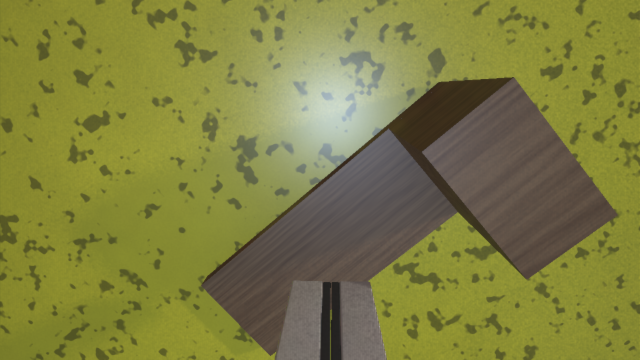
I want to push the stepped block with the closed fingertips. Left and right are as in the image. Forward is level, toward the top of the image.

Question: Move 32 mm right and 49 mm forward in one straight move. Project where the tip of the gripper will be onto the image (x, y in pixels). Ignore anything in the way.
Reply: [446, 135]

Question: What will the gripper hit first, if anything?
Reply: The stepped block

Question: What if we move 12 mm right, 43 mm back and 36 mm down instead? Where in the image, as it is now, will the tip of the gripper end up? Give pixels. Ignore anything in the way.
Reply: [359, 347]

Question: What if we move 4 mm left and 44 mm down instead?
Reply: [322, 242]
